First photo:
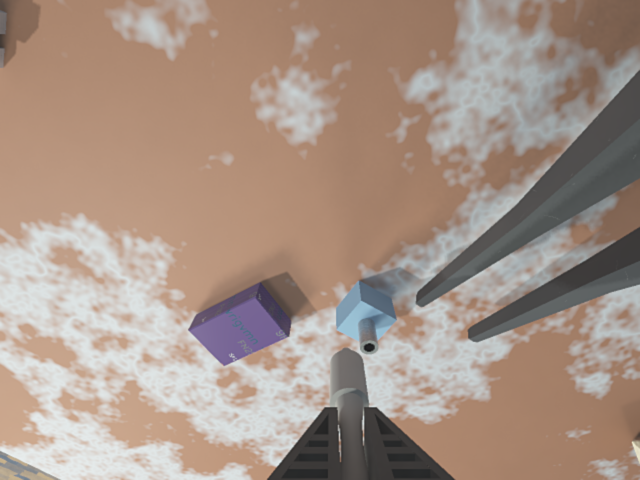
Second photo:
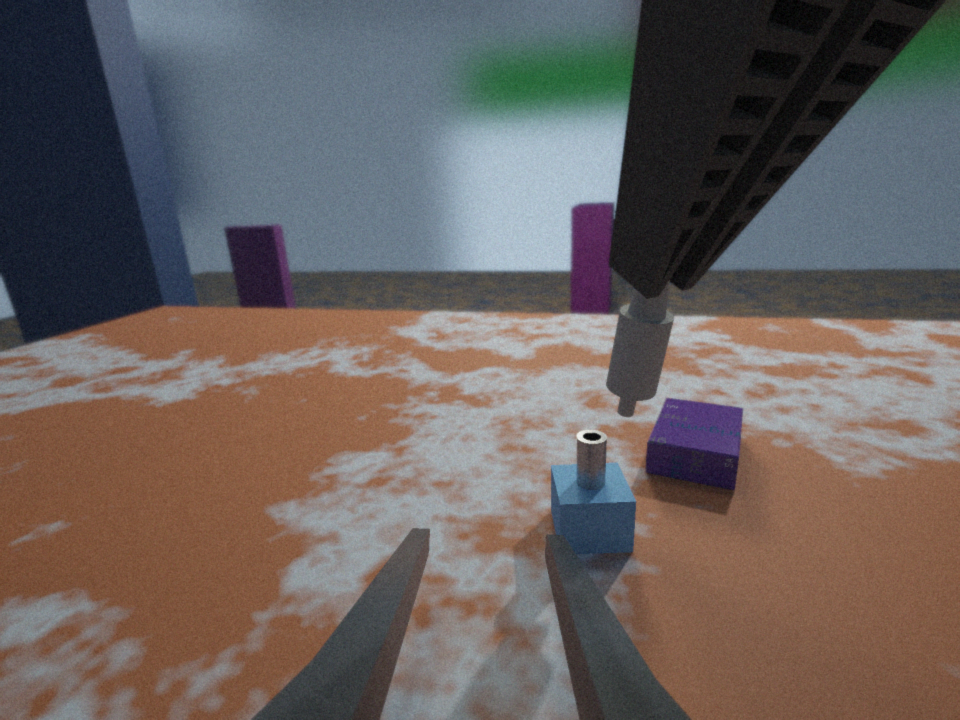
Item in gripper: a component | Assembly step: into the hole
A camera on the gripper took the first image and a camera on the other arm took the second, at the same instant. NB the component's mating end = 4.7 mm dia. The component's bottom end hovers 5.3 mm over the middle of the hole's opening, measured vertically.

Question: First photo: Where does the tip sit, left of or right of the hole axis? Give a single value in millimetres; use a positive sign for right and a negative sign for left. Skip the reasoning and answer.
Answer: -10
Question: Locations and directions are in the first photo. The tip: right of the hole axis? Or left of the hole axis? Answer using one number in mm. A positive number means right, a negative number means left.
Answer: -10
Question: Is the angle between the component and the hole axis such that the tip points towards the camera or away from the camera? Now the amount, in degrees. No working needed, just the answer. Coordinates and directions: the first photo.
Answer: Away, 10°
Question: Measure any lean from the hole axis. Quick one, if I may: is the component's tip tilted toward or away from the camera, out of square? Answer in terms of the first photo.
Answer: Away
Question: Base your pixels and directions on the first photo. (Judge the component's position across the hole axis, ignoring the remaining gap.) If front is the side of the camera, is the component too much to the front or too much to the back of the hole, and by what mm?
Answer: Too much to the front, 4 mm.
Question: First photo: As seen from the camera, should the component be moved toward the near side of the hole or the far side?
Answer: far
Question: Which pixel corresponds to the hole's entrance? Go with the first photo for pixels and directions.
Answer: [369, 347]
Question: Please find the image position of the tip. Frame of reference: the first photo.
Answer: [346, 351]
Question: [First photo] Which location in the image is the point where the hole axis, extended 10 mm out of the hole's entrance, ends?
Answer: [371, 364]
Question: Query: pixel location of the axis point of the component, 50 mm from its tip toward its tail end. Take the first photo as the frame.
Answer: [352, 450]
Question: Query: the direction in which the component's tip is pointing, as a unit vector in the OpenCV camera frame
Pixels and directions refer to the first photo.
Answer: [0.00, -0.29, 0.96]
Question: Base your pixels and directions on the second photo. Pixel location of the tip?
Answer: [625, 413]
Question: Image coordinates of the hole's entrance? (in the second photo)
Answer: [591, 436]
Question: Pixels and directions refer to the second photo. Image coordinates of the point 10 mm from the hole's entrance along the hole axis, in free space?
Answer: [592, 404]
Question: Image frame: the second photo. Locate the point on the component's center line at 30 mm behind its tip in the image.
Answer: [645, 317]
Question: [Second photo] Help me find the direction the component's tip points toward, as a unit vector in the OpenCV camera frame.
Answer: [-0.05, 0.88, 0.47]
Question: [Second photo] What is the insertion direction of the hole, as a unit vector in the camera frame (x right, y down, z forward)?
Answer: [0.05, 0.94, 0.33]
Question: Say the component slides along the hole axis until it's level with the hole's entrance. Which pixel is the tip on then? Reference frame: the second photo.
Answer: [624, 429]
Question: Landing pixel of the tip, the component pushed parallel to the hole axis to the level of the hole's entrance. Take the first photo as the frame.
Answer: [345, 343]
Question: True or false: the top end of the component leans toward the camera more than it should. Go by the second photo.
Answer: True
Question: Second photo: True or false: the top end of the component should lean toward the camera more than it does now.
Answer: False
